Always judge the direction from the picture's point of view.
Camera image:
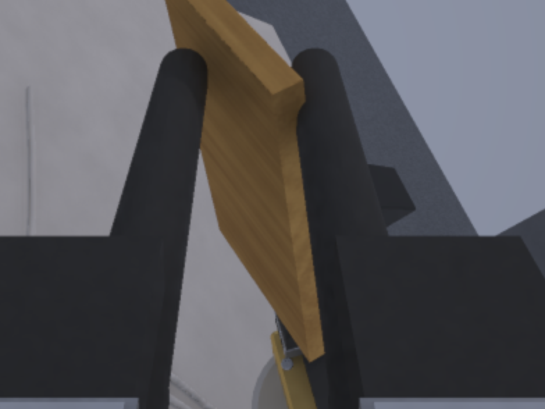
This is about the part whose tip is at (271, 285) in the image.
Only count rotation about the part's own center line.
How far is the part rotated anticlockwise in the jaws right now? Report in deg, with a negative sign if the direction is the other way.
29
